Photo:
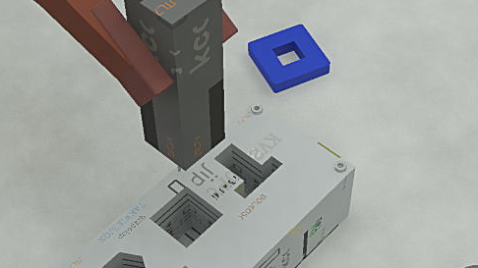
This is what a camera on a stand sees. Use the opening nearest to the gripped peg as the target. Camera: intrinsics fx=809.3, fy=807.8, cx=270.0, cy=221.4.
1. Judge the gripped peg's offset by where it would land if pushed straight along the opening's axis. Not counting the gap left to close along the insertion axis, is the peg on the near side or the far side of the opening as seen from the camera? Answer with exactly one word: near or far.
near
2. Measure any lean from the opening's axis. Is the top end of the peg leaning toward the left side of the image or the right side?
Right side
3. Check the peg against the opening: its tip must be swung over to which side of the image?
Right
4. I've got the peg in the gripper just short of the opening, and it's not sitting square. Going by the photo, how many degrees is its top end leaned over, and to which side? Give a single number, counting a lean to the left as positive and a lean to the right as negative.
-2°
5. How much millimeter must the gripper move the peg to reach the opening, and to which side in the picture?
4.8 mm to the left
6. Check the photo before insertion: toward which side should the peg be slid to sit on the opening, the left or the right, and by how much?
The left, 4.8 mm
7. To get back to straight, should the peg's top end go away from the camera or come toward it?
Toward
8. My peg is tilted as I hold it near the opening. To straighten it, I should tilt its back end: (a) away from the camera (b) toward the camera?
b
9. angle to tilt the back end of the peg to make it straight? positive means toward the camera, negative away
+2°
